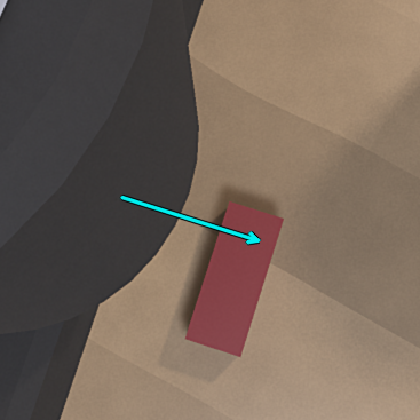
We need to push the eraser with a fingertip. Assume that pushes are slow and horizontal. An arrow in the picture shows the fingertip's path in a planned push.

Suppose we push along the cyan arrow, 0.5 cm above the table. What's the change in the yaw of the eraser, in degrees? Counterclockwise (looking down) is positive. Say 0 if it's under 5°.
-34
